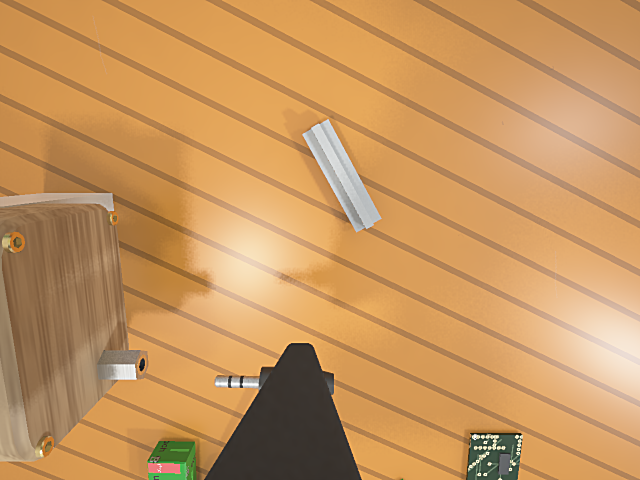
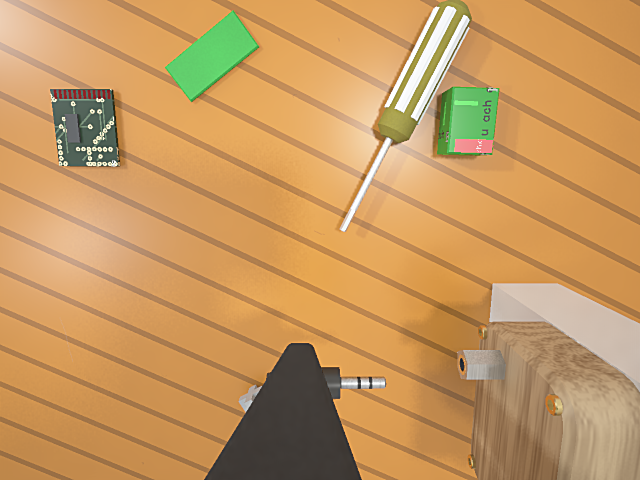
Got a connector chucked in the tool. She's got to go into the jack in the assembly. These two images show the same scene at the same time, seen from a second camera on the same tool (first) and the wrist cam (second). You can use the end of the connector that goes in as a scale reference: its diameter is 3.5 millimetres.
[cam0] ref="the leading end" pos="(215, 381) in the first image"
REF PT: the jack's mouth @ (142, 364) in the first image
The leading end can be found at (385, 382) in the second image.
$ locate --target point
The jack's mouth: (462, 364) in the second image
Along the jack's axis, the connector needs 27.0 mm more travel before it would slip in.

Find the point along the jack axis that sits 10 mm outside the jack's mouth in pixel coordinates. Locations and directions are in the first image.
(172, 364)
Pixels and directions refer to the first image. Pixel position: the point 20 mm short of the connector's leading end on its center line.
(281, 382)
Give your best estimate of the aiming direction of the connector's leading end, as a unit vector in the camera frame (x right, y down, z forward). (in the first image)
[-1.00, -0.01, 0.03]
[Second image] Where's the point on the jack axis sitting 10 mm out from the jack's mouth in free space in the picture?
(431, 364)
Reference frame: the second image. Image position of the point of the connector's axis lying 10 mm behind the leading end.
(352, 382)
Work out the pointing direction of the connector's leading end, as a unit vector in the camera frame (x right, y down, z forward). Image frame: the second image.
[1.00, 0.00, 0.03]
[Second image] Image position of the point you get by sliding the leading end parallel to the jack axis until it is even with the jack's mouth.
(474, 382)
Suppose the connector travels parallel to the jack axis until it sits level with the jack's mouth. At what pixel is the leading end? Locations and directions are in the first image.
(126, 381)
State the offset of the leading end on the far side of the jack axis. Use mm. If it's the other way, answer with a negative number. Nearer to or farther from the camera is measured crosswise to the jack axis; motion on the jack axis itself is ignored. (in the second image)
-8.8
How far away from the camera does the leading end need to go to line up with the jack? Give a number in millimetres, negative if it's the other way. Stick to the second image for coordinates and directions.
8.8
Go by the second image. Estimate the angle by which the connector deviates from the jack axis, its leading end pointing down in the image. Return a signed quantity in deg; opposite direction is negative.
0
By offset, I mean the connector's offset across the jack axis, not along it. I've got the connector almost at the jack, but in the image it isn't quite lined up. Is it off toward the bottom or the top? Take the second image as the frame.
bottom
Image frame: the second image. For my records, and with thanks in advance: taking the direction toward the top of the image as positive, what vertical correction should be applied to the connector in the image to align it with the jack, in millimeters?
+5.3 mm
